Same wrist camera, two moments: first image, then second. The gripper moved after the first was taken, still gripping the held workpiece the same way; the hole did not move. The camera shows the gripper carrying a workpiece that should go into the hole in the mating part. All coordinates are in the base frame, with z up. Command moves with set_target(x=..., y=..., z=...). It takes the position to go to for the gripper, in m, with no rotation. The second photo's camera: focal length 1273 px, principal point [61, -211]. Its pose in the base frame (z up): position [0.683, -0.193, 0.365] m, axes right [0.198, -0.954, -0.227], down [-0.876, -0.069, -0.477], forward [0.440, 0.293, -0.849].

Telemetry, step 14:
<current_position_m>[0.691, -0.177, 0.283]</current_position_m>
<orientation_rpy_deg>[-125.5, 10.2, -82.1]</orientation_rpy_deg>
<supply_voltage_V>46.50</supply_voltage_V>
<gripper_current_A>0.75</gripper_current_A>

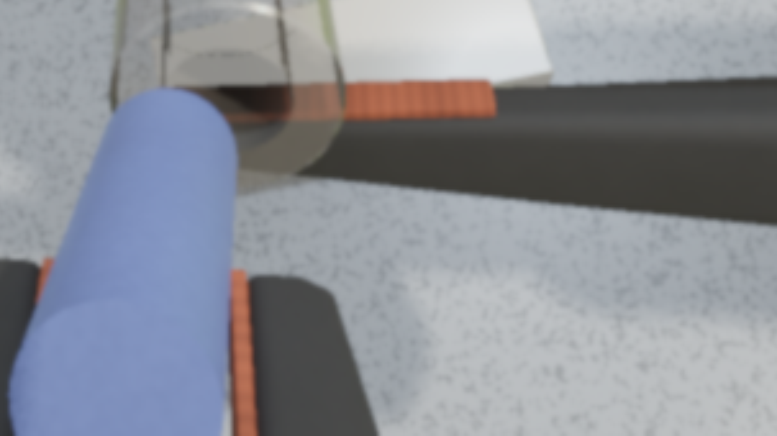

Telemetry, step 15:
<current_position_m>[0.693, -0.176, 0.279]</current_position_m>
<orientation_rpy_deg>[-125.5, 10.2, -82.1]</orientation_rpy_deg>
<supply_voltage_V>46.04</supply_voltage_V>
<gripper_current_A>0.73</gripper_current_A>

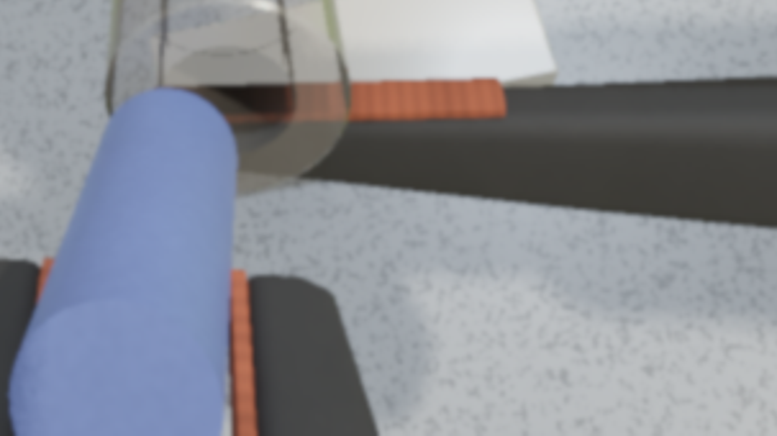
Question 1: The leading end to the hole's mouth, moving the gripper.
set_target(x=0.698, y=-0.180, z=0.278)
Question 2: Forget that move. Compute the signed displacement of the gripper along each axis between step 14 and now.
[0.002, 0.001, -0.004]
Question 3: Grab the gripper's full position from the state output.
[0.693, -0.176, 0.279]
